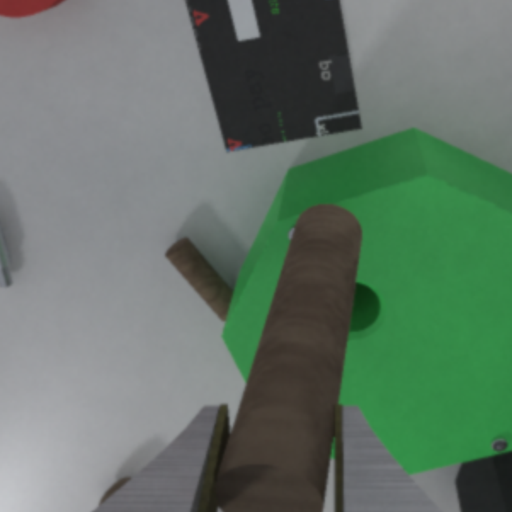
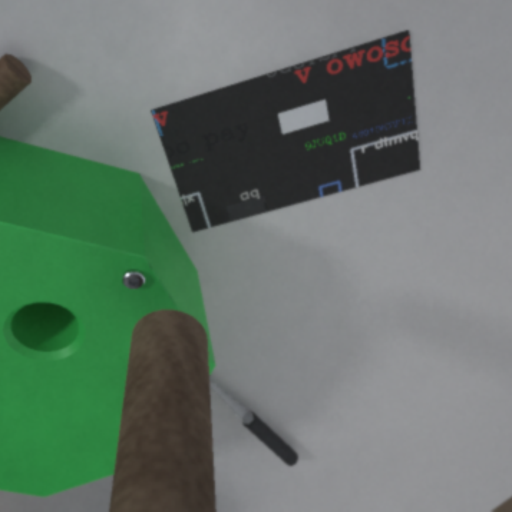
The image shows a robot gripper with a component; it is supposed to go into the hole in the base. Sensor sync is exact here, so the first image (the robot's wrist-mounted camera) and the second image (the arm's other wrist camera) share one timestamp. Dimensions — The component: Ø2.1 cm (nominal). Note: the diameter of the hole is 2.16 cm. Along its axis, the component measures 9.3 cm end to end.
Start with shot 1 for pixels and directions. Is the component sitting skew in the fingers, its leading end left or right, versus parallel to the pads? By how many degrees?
7° right
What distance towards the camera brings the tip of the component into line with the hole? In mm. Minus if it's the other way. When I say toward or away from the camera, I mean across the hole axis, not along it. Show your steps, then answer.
Shot 1: leading end at (328, 233), hole at (350, 310)
Shot 2: leading end at (169, 339), hole at (44, 332)
Let g be the gap along the axis, d the offset away from shot 1's camera, and s the offset to the right in shot 1
s ≈ -7.8 mm
In shot 1 it looks -23.6 mm out along the axis: 0.56 g + 0.83 d + 0.02 s = -23.6
In shot 2 it looks 34.4 mm across the axis (right is positive): -0.95 d + 0.3 s = 34.4
Solving: g = 15.5 mm, d = -38.7 mm
Final answer: -38.7
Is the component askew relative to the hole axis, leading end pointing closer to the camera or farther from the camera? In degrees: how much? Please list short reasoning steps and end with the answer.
If it were straight, the component would be seen about 27° from end-on
It's seen about 34° from end-on
Its rear end leans 34 - 27 = 7° farther from the camera, so its leading end points closer to the camera
Final answer: 7° closer
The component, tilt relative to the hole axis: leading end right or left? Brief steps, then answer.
Leading end at (328, 233)
50 mm back along its center line: (303, 344)
If it were straight, that would be at (323, 328)
The difference has a component of 19.9 px left
At about 4.14 px/mm, that's 19.9 / 4.14 = 4.8 mm
Its rear end leans asin(4.8 / 50) = 6° that way, so its leading end points right
Final answer: Right
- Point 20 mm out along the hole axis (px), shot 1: (351, 344)
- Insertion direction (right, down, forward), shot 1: [0.02, -0.44, 0.90]
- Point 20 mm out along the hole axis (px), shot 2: (36, 385)
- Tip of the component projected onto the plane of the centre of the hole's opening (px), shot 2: (165, 300)
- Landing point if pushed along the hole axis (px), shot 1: (329, 211)
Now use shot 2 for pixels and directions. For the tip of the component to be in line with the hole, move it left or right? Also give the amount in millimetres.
36.7 mm left
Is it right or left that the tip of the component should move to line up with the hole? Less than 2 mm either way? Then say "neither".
Left
